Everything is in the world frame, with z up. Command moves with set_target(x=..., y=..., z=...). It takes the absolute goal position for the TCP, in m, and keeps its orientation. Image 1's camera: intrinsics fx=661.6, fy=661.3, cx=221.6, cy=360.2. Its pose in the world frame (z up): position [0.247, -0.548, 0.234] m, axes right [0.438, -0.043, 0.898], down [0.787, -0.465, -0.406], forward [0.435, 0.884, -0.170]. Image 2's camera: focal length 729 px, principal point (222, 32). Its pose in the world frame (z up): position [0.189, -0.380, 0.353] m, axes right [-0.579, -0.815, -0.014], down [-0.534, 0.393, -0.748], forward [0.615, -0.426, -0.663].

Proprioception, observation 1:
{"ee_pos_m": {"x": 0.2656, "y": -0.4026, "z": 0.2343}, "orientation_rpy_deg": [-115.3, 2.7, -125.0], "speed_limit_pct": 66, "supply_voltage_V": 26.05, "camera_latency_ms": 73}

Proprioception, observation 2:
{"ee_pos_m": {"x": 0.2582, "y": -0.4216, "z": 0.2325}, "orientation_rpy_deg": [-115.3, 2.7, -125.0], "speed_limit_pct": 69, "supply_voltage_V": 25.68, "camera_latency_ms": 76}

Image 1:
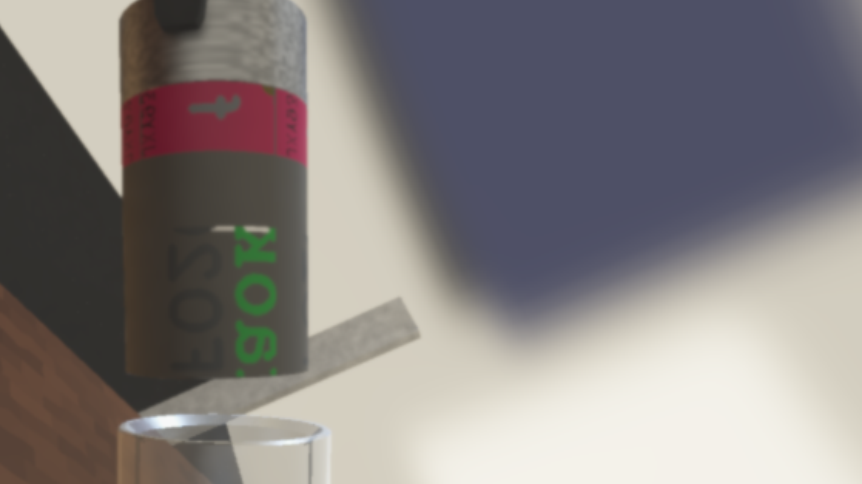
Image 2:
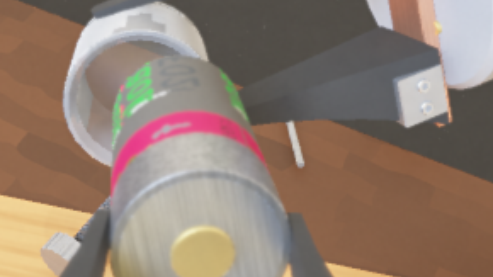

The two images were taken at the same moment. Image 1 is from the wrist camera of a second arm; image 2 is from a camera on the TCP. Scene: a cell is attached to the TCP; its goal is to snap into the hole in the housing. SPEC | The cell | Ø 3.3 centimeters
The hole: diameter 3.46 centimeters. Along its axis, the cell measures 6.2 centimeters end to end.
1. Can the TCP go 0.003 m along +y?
set_target(x=0.2582, y=-0.4186, z=0.2325)

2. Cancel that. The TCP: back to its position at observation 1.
set_target(x=0.2656, y=-0.4026, z=0.2343)
